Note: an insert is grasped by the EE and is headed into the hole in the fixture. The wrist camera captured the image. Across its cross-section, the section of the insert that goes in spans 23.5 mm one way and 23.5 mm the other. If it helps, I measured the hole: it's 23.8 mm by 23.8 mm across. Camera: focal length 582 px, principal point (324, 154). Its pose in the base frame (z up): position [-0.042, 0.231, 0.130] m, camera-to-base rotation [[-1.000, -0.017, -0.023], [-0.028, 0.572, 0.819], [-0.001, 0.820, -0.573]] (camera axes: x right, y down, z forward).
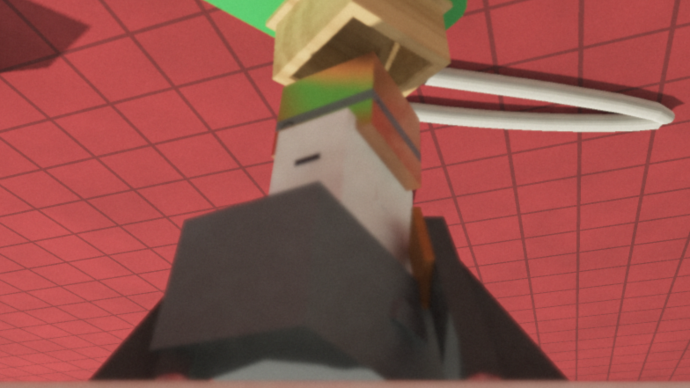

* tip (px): (352, 99)
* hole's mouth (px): (360, 71)
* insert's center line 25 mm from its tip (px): (346, 186)
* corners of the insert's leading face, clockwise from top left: (287, 84), (372, 51), (416, 114), (335, 140)
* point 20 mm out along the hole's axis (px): (363, 137)
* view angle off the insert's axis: 46°
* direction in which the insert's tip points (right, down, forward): [0.08, -0.78, 0.62]
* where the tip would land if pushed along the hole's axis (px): (351, 75)

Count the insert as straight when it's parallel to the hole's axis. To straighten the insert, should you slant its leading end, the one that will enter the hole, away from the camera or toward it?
toward

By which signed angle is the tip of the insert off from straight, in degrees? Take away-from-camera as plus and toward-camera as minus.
+4°

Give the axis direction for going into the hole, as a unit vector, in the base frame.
[0.00, 0.00, -1.00]

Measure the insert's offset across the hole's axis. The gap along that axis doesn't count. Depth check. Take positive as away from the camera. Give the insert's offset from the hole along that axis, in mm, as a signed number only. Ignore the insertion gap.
+1

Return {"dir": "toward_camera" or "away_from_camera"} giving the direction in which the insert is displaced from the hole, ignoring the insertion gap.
{"dir": "away_from_camera"}

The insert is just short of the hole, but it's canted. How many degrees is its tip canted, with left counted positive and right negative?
-4°

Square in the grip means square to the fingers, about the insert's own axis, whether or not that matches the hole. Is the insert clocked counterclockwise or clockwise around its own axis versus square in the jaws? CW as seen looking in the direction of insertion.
counterclockwise

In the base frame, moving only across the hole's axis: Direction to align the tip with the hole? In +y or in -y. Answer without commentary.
-y

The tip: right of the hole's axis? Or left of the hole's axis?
left

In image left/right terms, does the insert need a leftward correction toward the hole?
No

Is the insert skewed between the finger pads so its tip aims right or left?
right

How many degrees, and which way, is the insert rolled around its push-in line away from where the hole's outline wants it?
21° clockwise.
